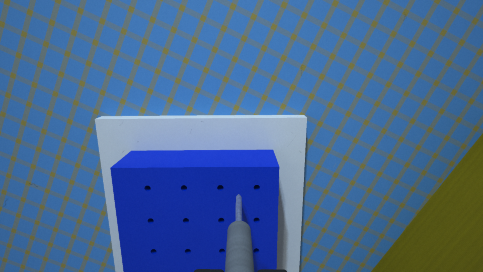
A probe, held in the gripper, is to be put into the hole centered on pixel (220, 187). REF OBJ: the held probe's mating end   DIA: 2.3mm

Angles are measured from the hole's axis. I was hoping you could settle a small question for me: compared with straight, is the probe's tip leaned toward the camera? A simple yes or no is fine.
No

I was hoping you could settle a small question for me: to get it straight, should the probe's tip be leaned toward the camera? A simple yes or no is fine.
Yes

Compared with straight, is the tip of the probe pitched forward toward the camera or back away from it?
The tip is pitched back away from the camera.

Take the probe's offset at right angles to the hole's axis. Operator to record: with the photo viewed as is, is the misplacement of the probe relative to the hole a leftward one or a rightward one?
Rightward
